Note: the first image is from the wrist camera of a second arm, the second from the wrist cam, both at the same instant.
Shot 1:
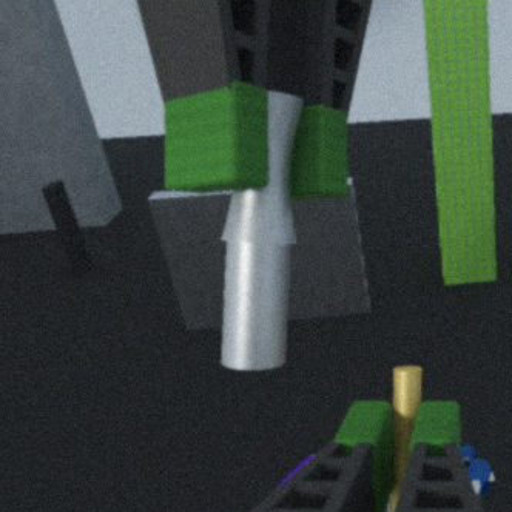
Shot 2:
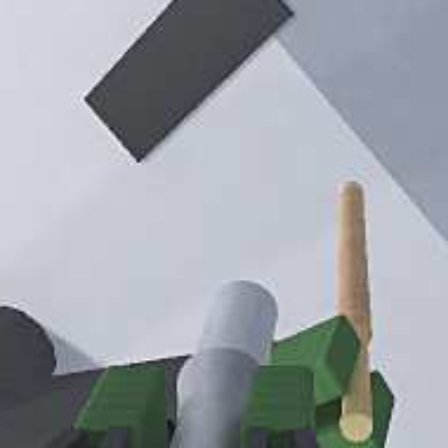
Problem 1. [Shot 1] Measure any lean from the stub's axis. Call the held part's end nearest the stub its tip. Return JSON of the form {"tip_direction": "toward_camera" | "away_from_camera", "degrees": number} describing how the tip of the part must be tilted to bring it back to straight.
{"tip_direction": "toward_camera", "degrees": 3.5}
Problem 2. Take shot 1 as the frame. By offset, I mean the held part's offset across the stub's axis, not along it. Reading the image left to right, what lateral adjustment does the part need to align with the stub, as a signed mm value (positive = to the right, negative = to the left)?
+28.7 mm
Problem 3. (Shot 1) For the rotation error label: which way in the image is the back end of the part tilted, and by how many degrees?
Right, 1.8°
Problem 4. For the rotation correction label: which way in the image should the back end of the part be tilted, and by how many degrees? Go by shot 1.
Left, 1.8°
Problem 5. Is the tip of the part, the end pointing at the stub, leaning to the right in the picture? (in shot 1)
No
